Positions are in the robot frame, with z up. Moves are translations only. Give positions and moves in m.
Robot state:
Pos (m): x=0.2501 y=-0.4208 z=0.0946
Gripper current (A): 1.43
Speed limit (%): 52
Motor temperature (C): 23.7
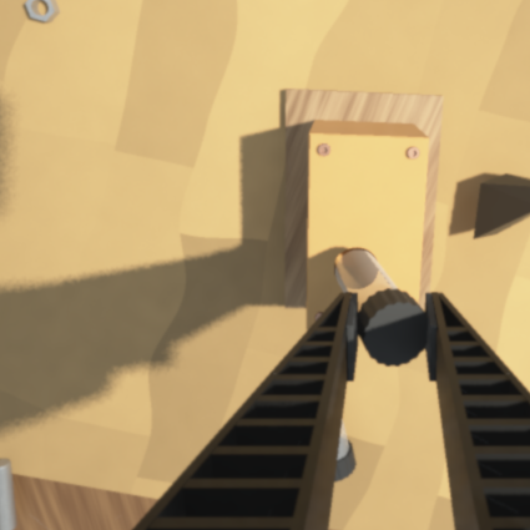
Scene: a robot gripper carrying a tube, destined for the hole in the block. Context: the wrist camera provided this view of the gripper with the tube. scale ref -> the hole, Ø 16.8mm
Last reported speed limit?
52%

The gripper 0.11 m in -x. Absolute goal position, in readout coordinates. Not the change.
x=0.1401 y=-0.4208 z=0.0946
